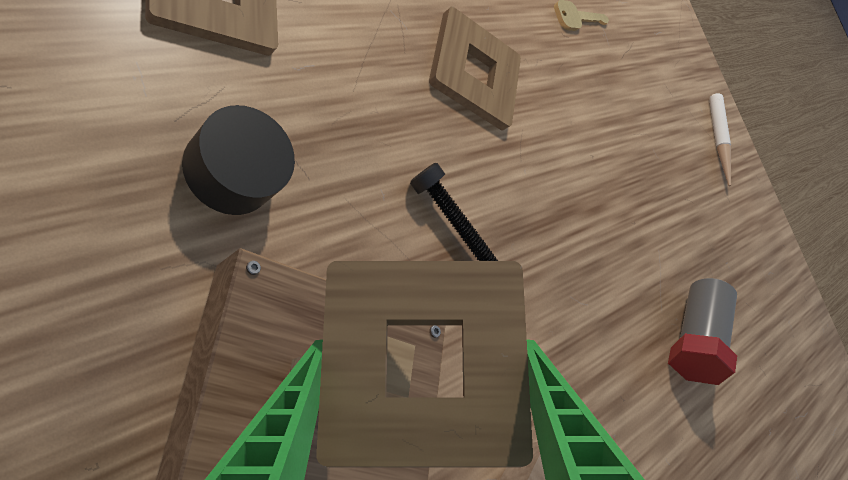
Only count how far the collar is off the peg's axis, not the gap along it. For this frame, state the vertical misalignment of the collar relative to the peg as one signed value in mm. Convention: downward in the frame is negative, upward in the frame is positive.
-2 mm
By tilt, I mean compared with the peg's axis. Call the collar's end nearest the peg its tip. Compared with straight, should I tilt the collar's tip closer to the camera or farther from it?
Closer to the camera.
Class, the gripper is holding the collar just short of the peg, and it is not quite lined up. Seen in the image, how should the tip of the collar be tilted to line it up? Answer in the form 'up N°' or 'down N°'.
up 11°
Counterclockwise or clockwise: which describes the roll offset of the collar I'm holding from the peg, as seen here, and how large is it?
Counterclockwise, 8°.
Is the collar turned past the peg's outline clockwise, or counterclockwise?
counterclockwise
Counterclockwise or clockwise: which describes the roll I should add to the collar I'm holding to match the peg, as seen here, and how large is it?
Clockwise, 8°.
